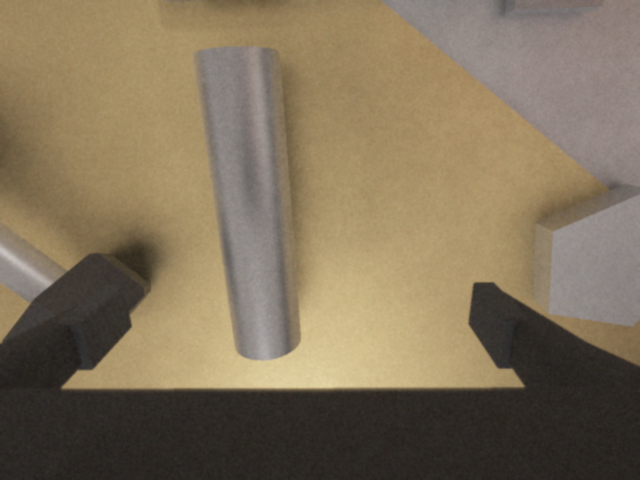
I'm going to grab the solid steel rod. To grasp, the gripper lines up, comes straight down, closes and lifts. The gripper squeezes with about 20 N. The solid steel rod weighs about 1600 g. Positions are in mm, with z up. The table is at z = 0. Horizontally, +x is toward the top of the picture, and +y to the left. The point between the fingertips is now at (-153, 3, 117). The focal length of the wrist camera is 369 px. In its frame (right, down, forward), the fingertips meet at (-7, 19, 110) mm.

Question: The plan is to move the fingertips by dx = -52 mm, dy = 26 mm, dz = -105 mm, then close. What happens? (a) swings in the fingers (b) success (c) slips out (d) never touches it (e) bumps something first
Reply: a
